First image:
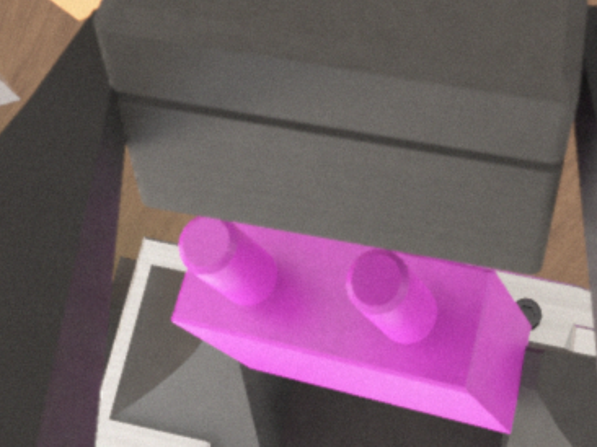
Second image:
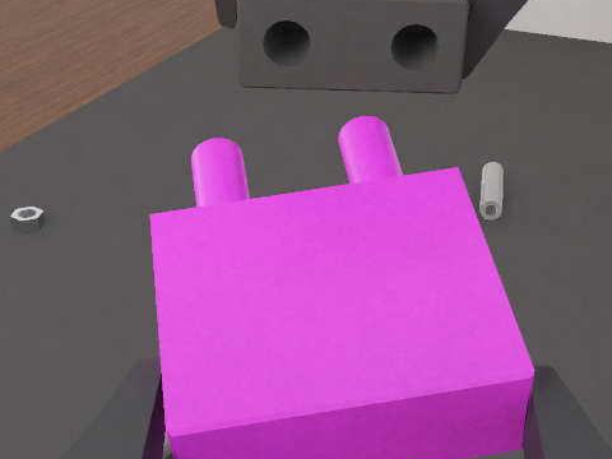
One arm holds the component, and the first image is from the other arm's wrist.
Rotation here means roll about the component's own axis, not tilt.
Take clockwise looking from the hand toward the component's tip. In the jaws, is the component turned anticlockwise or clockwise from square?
Anticlockwise
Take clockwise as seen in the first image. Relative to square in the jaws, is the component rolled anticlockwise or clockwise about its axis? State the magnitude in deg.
Clockwise, 3.0°
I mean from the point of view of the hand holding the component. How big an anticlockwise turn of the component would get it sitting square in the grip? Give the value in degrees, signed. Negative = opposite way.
-3.0
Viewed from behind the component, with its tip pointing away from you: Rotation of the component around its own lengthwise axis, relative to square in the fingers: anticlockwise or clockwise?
Anticlockwise
